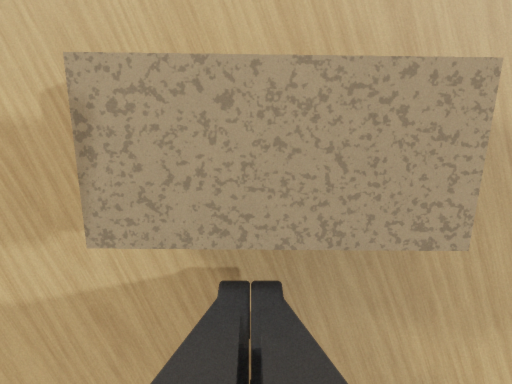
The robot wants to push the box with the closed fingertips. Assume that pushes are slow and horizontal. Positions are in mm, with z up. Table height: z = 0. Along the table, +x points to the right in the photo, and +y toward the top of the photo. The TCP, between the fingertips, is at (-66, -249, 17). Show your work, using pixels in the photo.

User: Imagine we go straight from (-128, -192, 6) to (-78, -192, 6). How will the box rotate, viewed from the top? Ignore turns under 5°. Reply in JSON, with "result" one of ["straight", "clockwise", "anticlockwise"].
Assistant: Center of mass: (276, 145)
Path: (1, 83) to (204, 85)
Looking along the push, its line passes 14 mm left of the center of mass.
Pushing on the left turns it clockwise.
Answer: {"result": "clockwise"}
